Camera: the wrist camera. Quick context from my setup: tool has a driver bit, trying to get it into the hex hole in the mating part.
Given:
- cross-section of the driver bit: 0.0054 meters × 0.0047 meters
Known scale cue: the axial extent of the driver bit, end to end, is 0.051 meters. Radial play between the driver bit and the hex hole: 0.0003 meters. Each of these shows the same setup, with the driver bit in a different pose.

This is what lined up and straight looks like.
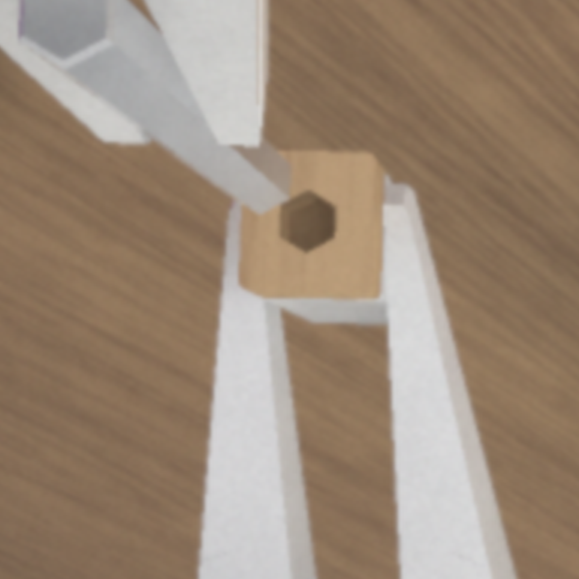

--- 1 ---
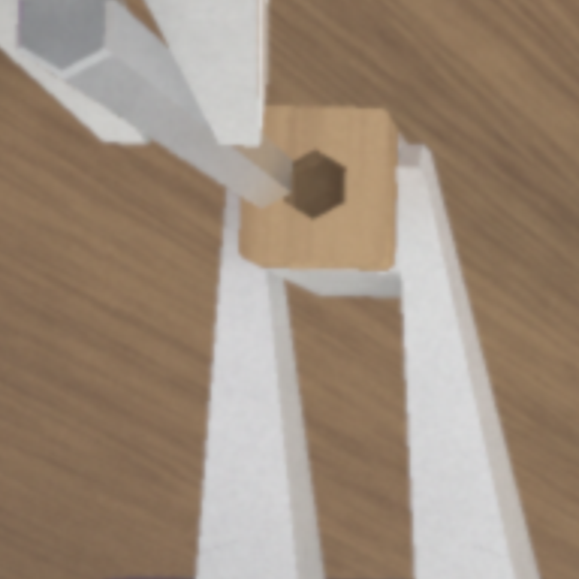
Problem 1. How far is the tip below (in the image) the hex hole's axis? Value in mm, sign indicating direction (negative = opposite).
0.6
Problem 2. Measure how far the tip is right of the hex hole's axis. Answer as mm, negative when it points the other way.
-2.7
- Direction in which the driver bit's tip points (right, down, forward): [-0.03, 0.06, 1.00]
